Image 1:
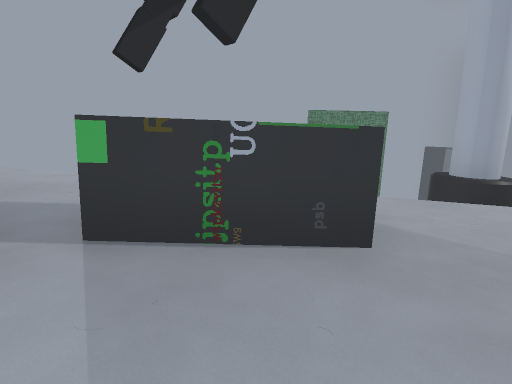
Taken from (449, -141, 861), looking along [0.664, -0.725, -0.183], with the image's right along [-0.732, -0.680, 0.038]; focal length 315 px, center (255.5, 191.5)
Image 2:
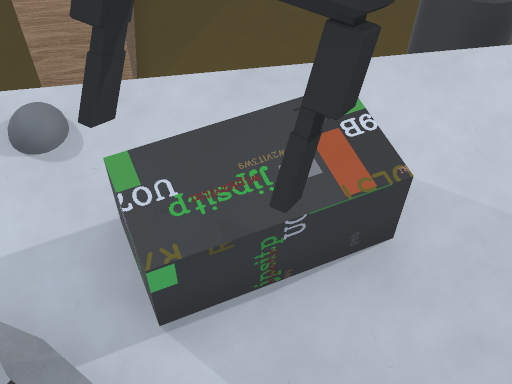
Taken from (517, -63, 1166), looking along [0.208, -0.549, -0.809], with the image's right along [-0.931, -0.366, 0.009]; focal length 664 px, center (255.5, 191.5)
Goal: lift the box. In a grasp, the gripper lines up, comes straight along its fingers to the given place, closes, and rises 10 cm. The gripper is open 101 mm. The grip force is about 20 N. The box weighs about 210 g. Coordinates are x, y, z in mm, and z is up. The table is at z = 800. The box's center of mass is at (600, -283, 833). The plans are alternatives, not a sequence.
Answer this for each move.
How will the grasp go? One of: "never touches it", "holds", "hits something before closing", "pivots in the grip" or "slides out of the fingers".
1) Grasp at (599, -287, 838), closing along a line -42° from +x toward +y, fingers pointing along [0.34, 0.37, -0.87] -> holds
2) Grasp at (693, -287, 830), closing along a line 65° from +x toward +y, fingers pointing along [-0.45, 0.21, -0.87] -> never touches it
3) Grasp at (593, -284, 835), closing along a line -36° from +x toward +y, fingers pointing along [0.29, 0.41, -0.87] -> holds
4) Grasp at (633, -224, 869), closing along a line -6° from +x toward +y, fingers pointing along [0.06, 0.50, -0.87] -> slides out of the fingers
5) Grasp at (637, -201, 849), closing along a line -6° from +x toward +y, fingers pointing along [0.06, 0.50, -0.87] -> slides out of the fingers
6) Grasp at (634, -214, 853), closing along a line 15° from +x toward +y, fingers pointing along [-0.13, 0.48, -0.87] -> hits something before closing
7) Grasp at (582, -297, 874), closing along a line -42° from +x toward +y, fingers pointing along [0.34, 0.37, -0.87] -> never touches it
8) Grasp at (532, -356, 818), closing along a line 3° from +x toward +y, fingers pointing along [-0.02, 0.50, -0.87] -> hits something before closing
